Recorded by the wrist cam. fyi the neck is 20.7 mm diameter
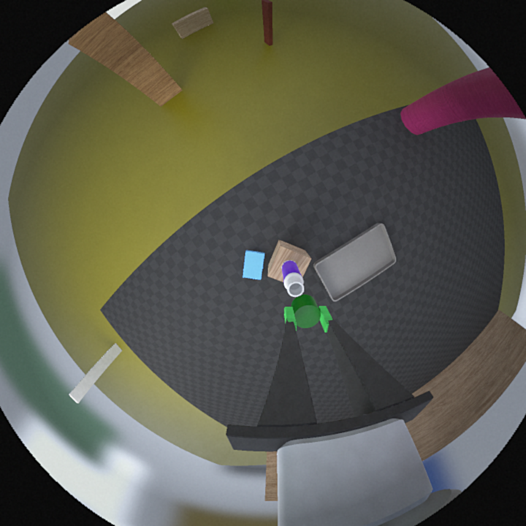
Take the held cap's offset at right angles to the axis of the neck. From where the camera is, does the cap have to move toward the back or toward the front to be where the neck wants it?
back
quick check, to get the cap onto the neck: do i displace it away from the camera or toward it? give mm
away from the camera, 3.6 mm
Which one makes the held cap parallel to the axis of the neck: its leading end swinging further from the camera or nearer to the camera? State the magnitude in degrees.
1° further
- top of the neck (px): (295, 289)
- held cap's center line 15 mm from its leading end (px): (306, 313)
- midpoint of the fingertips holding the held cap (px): (305, 310)
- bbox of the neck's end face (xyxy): [287, 282, 303, 296]
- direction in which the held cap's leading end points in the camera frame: [0.01, -0.31, 0.95]
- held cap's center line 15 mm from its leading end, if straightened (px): (305, 313)
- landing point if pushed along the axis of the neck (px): (297, 286)
